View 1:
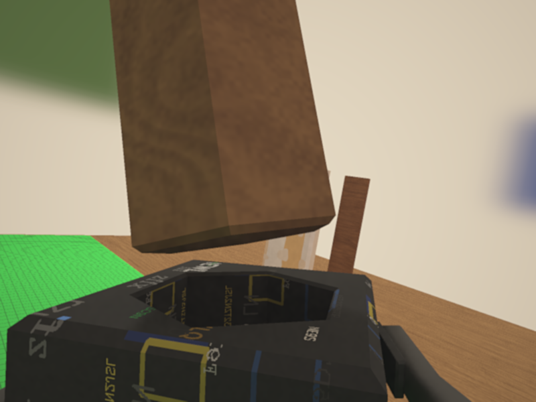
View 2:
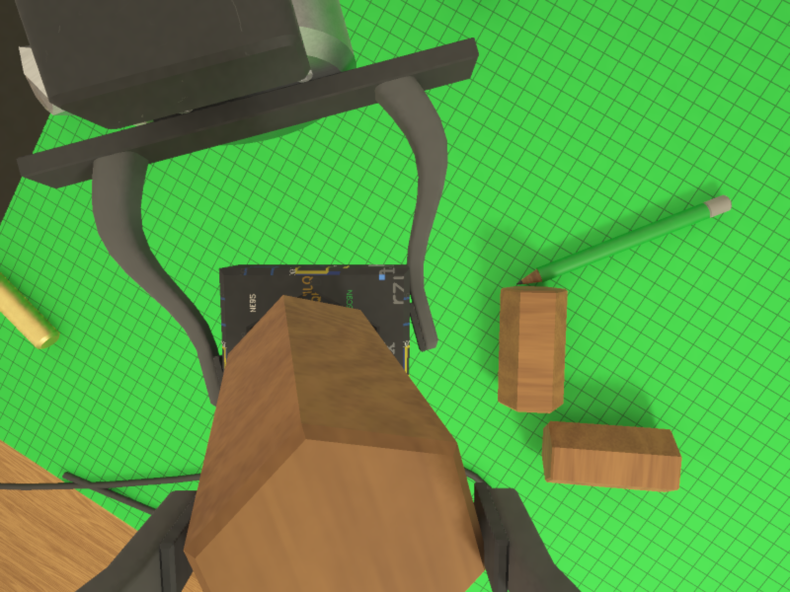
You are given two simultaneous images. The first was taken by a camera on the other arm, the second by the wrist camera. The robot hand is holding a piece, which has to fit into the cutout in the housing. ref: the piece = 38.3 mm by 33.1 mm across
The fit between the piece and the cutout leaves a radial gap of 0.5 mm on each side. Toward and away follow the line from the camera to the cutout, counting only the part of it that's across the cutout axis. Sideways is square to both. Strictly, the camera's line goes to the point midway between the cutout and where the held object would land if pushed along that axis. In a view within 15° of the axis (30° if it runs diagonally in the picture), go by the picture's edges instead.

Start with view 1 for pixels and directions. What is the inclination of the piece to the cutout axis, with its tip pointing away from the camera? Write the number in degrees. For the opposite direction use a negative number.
-10

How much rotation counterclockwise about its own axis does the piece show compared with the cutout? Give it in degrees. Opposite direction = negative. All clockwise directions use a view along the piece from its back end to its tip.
16

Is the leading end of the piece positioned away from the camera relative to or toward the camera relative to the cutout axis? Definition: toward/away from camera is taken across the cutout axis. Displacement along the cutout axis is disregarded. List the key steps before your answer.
View 1: tip at (240, 240), cutout at (241, 290)
View 2: tip at (307, 364), cutout at (313, 364)
Let g be the gap along the axis, d the offset away from view 1's camera, and s the offset to the right in view 1
s ≈ -0.7 mm
In view 1 it looks 9.1 mm out along the axis: 0.97 g + 0.26 d = 9.1
In view 2 it looks -1.3 mm across the axis (right is positive): 0.76 d - 0.65 s = -1.3
Solving: g = 10.0 mm, d = -2.3 mm
Answer: toward

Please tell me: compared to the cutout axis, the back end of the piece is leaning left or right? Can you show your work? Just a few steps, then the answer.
Tip at (240, 240)
30 mm back along its center line: (219, 93)
If it were straight, that would be at (245, 81)
The difference has a component of 27.4 px left
At about 5.17 px/mm, that's 27.4 / 5.17 = 5.3 mm
Its back end leans asin(5.3 / 30) = 10° that way, so its tip points right
Answer: left

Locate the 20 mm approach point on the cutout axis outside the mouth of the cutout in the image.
(245, 188)

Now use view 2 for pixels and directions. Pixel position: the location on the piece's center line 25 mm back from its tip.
(316, 407)

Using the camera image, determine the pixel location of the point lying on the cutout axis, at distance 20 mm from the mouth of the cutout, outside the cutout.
(301, 385)

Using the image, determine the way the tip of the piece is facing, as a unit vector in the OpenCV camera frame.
[-0.24, -0.21, 0.95]

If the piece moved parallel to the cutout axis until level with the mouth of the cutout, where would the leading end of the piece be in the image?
(313, 355)

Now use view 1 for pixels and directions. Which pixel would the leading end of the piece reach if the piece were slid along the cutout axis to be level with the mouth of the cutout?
(238, 294)

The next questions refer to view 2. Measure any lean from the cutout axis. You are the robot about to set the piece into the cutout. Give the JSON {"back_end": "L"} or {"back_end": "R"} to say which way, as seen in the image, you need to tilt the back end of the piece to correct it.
{"back_end": "L"}

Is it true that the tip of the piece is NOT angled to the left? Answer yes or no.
no

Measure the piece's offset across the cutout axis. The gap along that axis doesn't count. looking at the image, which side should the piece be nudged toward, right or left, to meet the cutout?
right

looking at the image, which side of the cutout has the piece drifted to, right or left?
left
